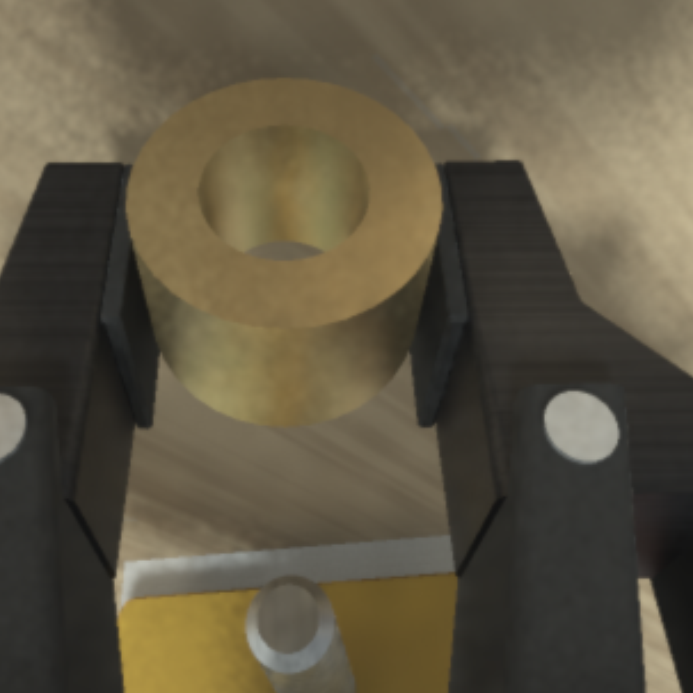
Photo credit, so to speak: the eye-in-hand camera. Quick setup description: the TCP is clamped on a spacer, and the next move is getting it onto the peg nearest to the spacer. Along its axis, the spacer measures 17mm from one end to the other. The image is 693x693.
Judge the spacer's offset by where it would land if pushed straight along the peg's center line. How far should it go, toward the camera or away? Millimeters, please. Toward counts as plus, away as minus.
+5 mm

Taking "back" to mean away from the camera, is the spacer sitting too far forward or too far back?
too far back

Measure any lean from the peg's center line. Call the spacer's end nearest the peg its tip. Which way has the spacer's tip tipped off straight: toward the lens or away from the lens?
Away from the lens, by 6°.

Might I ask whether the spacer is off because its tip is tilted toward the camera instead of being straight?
No

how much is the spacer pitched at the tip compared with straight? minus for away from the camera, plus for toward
-6°

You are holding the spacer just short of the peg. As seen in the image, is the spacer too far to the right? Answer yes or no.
Yes

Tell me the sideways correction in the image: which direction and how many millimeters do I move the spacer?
Left, 10 mm

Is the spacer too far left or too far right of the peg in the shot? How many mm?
Right, 10 mm

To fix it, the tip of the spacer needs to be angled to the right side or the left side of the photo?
It needs to be angled to the right side.

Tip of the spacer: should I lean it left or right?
Right.
